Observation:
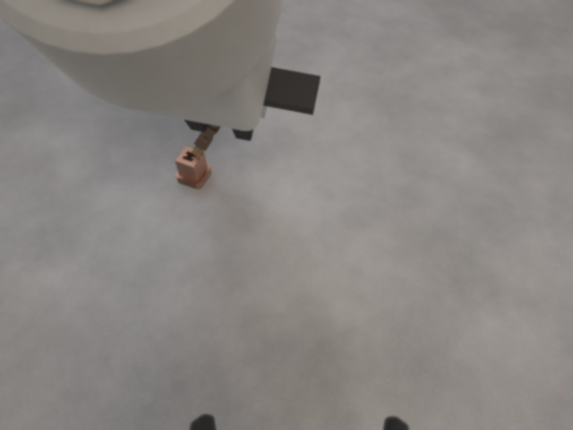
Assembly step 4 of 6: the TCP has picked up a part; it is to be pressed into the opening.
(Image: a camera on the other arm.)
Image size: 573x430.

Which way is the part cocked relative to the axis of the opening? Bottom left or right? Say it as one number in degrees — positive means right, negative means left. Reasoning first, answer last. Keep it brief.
Bottom at [197, 152]
20 mm back along its center line: [207, 134]
If it were straight, that would be at [191, 128]
The difference has a component of 13.7 px right
At about 1.76 px/mm, that's 13.7 / 1.76 = 7.8 mm
Its back end leans asin(7.8 / 20) = 23° that way, so its bottom points left
So: -23
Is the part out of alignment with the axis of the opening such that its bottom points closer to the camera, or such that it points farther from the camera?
Farther
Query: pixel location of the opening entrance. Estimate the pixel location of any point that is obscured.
[189, 156]
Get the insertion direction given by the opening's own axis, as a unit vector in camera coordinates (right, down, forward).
[-0.01, 0.57, 0.82]
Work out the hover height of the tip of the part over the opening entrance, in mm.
1.4 mm
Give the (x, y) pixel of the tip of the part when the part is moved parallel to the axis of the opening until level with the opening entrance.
[197, 153]
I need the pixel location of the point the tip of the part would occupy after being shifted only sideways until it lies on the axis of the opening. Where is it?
[189, 154]
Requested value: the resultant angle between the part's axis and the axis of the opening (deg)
28°
